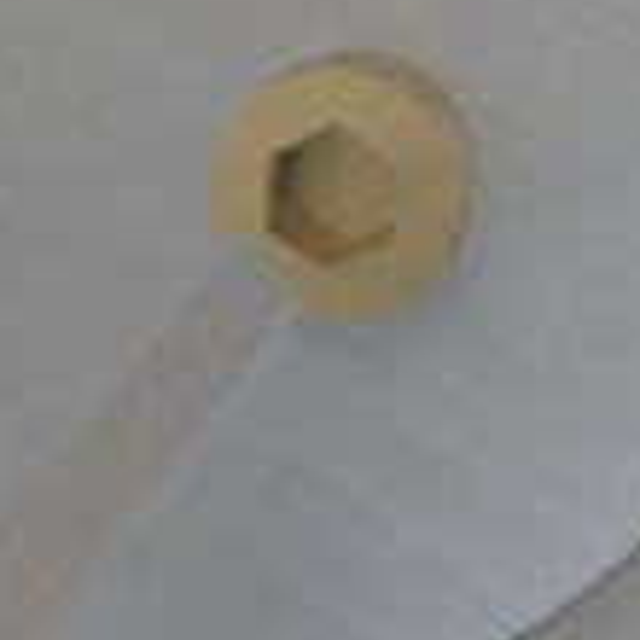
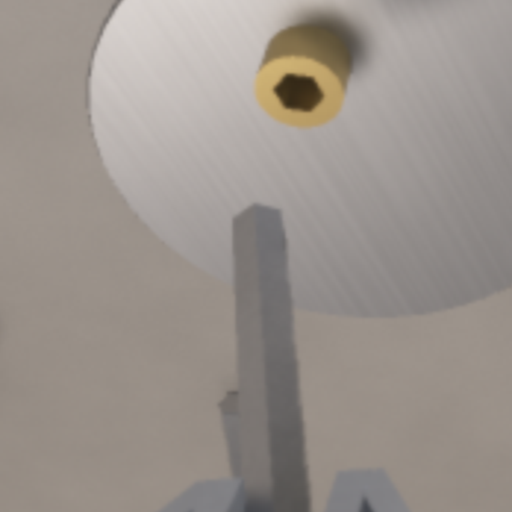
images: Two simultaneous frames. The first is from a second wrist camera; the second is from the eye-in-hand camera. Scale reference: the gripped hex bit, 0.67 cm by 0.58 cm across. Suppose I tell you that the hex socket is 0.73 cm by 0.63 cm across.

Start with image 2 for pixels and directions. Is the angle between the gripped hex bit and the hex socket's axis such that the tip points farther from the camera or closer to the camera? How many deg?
Farther, 10.0 degrees

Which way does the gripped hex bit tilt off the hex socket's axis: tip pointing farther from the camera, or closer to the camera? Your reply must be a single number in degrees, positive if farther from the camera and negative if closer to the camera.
10.0

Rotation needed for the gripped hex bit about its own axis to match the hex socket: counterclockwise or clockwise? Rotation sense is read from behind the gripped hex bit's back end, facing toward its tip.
Counterclockwise
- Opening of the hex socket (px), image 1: (332, 197)
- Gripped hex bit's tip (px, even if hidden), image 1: (228, 300)
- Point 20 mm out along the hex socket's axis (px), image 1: (252, 275)
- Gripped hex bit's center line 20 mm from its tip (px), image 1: (39, 526)
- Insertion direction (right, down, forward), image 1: [0.15, 0.02, 0.99]
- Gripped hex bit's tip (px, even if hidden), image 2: (258, 223)
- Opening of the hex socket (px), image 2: (298, 92)
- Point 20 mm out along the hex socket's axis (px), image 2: (269, 190)
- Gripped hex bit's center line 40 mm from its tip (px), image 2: (276, 486)
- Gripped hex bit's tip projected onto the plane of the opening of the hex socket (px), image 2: (298, 92)
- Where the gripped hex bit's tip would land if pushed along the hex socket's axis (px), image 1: (333, 195)
